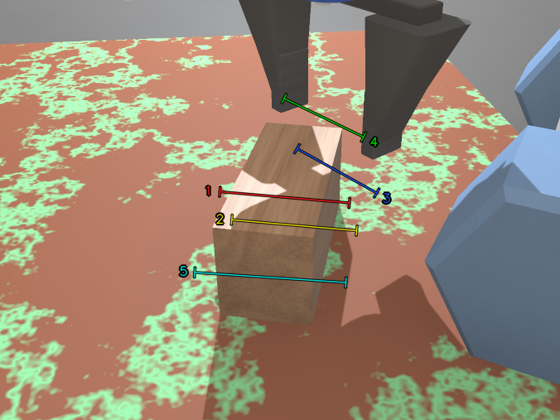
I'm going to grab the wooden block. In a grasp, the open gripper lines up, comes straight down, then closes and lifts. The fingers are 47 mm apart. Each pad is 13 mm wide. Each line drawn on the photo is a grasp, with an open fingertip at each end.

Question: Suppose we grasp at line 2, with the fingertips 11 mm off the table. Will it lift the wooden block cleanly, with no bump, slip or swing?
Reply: Yes
